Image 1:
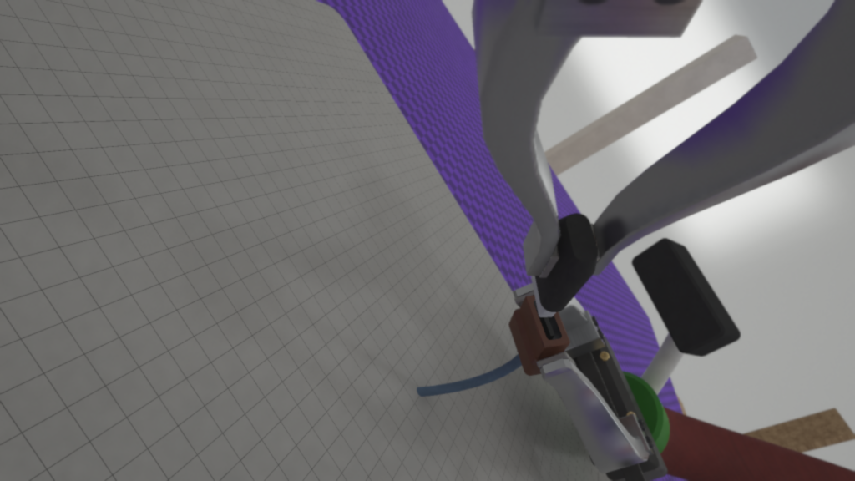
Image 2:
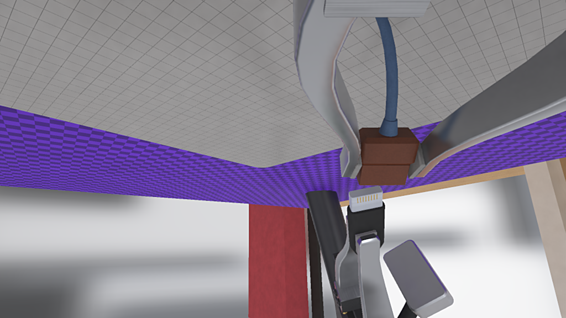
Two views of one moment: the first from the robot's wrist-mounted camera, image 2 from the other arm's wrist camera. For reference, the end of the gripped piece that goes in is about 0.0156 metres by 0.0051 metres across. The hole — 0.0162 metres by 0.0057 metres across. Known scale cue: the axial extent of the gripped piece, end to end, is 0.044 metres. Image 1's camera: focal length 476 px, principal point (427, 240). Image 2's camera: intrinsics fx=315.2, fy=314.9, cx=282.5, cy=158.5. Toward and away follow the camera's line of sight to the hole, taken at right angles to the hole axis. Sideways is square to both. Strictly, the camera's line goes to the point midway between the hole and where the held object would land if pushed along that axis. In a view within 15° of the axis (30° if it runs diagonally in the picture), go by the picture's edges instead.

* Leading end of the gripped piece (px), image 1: (542, 295)
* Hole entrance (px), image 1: (547, 318)
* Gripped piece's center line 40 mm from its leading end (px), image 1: (577, 243)
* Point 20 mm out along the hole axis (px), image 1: (564, 289)
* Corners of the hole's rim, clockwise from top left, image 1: (532, 300), (547, 298), (563, 338), (547, 340)
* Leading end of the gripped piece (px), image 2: (365, 191)
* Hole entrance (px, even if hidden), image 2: (379, 179)
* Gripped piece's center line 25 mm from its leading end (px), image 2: (366, 226)
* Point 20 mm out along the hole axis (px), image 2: (373, 212)
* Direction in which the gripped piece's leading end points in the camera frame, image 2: [-0.17, -0.79, -0.58]
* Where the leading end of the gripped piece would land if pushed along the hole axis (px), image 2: (368, 175)
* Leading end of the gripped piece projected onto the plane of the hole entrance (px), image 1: (535, 309)
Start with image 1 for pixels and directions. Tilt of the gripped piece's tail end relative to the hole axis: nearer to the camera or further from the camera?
Nearer
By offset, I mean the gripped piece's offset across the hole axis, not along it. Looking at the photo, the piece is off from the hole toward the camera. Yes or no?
No
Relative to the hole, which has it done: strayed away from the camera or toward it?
away
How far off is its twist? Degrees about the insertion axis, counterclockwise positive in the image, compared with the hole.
-6
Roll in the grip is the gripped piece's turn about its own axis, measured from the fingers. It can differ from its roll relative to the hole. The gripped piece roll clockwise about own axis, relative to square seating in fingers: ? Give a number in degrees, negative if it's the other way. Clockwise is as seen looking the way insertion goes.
-3
